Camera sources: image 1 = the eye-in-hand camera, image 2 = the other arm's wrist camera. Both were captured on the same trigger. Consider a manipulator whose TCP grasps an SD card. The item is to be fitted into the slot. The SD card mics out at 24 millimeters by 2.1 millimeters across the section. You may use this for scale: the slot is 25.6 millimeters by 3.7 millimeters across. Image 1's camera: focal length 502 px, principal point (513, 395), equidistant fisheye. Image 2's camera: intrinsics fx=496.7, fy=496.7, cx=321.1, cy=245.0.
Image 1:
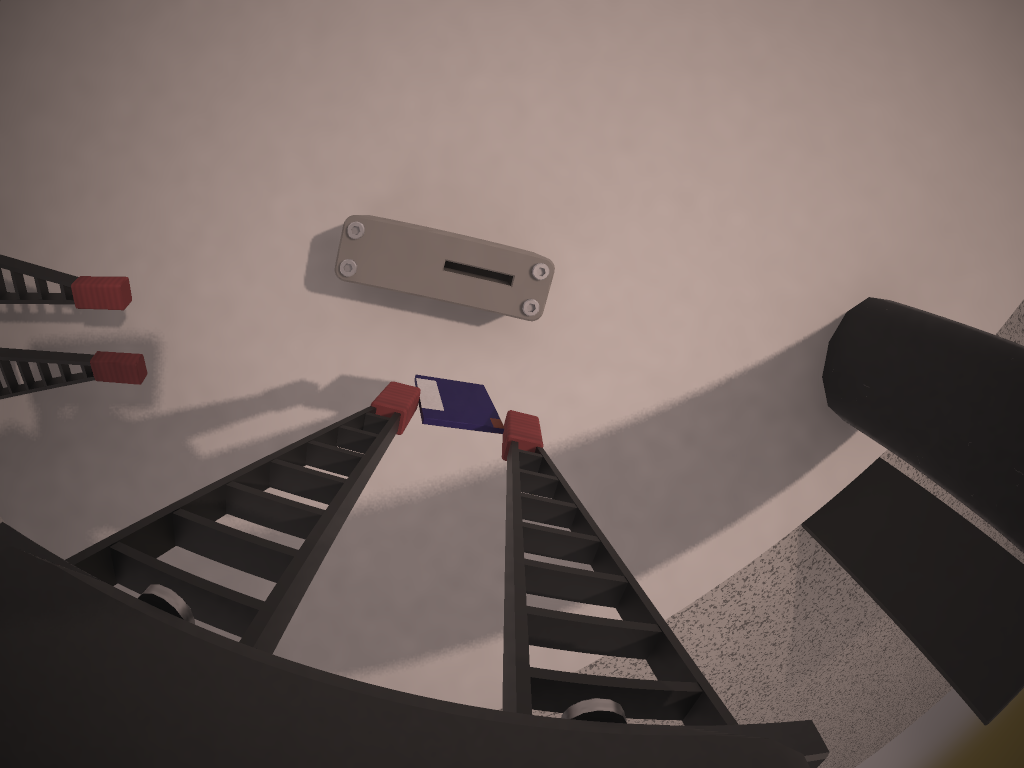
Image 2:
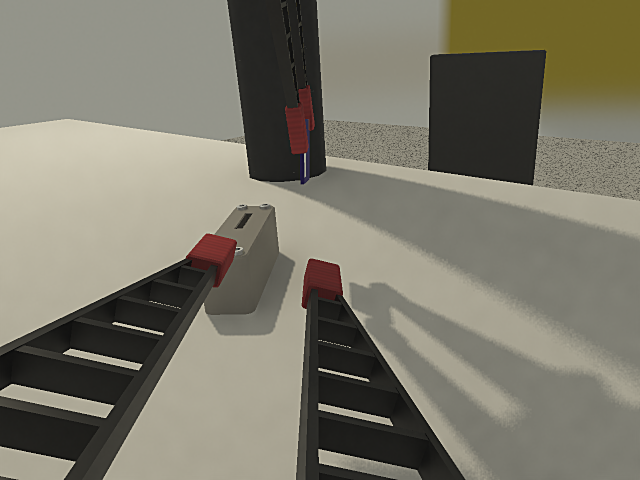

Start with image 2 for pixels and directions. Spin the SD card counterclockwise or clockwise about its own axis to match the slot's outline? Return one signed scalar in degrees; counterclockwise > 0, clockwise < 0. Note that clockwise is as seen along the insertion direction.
0
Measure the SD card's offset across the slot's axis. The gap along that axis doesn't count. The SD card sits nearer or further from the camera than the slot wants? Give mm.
Nearer, 10 mm.
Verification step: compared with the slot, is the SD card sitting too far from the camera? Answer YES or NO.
NO
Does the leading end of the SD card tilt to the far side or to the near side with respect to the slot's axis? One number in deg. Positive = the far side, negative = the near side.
-7
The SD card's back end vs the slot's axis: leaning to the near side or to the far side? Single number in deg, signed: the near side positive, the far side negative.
-7
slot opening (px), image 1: (478, 273)
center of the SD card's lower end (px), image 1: (449, 382)
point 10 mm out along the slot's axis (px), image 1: (480, 276)
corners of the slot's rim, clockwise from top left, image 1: (445, 260), (513, 276), (510, 286), (443, 270)
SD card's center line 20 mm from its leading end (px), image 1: (458, 407)
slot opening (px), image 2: (244, 220)
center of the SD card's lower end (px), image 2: (305, 181)
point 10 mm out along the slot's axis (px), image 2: (241, 203)
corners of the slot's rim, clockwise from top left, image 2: (245, 213), (252, 213), (241, 228), (235, 228)
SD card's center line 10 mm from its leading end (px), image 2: (305, 162)
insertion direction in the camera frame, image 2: [0.06, 0.93, 0.37]
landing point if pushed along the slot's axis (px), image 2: (308, 220)
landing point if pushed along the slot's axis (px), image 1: (449, 364)
